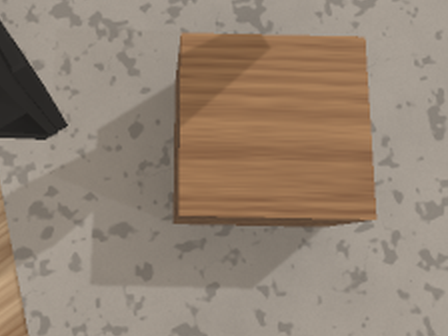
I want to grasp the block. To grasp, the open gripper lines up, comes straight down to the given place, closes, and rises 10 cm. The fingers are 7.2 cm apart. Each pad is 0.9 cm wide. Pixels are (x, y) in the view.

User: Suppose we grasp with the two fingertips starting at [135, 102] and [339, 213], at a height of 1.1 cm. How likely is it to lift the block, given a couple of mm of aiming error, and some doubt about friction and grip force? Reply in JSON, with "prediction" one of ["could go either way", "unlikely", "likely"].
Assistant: {"prediction": "could go either way"}
